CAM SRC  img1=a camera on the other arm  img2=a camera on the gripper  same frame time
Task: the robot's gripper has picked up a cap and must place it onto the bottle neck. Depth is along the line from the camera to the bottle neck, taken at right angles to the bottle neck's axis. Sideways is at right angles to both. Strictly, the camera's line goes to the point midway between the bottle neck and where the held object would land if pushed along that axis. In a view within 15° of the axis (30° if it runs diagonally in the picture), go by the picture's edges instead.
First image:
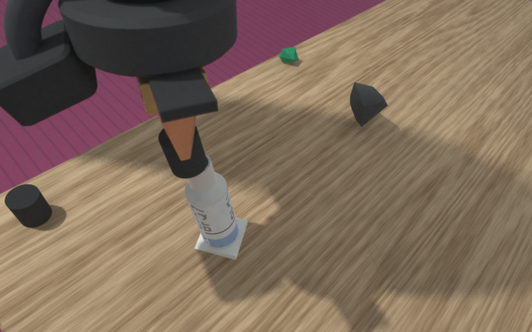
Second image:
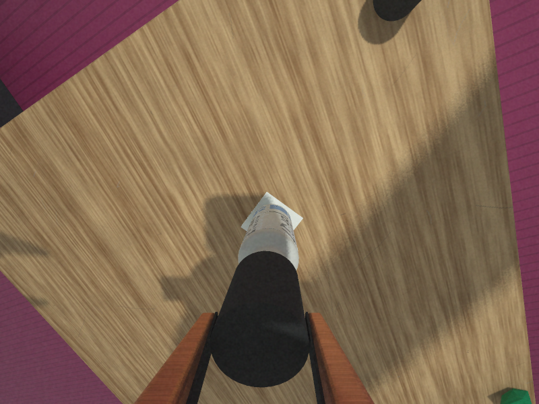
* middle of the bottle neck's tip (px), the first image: (196, 163)
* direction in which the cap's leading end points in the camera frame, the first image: [0.09, 0.67, 0.74]
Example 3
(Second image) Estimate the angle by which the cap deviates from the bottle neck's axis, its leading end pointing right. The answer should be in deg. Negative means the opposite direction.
0
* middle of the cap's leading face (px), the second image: (265, 280)
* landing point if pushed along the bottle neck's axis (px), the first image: (189, 165)
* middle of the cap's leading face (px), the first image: (189, 165)
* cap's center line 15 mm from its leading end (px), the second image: (263, 307)
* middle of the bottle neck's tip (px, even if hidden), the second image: (265, 292)
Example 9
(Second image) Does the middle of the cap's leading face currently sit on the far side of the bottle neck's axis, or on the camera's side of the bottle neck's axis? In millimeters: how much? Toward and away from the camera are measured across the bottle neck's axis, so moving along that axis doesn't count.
5.3 mm to the camera's side
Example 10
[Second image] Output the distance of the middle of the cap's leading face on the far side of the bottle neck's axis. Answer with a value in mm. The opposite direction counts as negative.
-5.3
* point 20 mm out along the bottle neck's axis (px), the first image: (189, 142)
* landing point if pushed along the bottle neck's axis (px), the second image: (265, 280)
